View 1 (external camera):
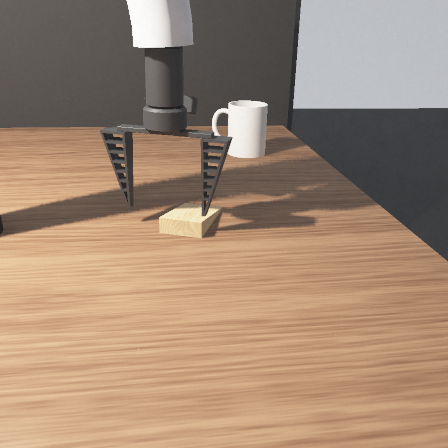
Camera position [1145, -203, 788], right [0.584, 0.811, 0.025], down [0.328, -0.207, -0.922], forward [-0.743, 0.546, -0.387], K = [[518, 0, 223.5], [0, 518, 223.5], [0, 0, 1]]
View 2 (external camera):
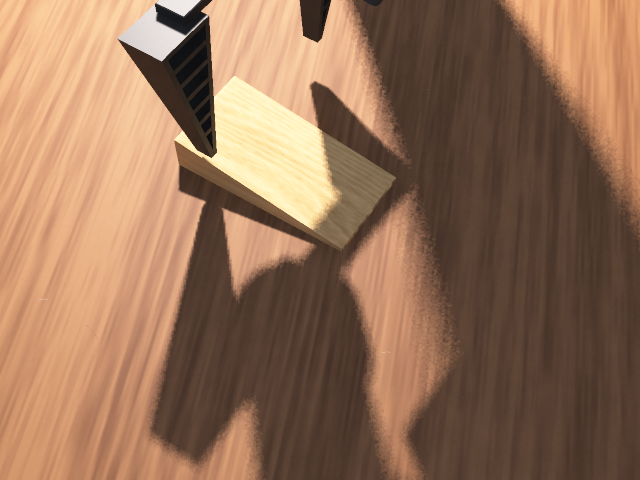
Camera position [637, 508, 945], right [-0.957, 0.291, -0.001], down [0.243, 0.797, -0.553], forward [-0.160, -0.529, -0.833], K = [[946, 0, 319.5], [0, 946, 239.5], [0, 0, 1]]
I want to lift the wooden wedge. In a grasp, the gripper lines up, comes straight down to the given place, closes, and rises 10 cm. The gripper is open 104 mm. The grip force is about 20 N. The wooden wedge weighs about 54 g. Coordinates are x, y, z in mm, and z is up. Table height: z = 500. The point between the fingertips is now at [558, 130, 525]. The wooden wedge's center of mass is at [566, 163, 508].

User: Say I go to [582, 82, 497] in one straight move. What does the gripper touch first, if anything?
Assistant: The wooden wedge
